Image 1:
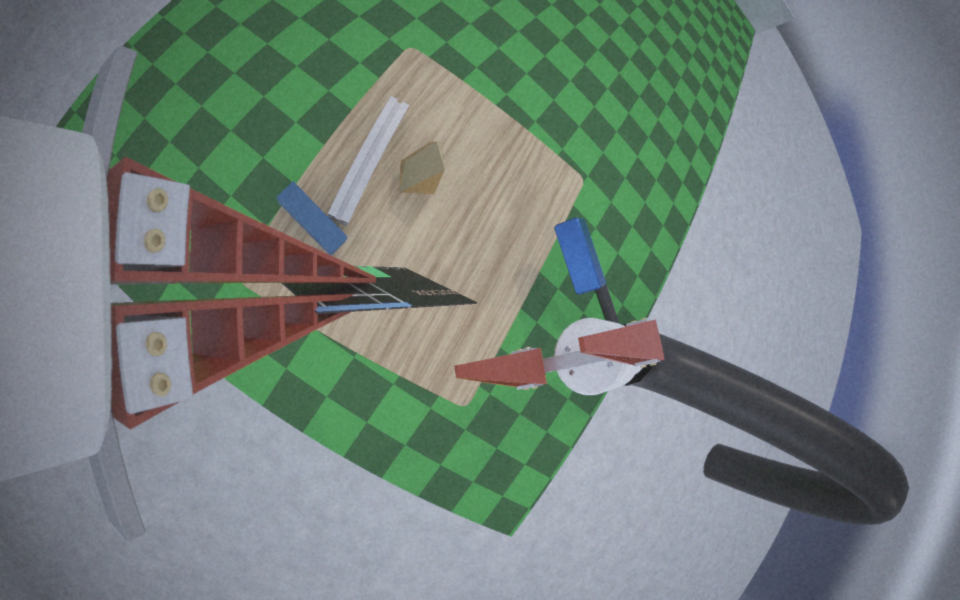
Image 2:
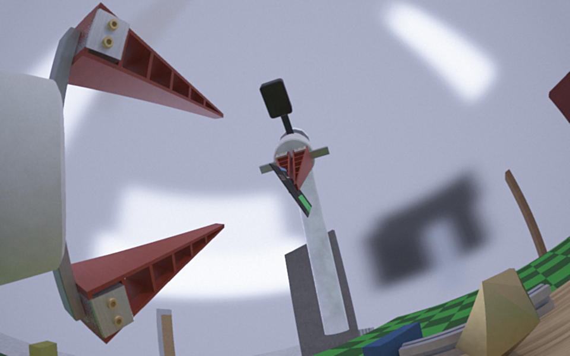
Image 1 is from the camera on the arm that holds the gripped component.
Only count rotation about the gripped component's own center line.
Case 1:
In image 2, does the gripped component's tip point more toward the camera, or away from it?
Toward

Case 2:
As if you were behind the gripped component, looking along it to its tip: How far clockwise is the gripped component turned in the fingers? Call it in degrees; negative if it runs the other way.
20
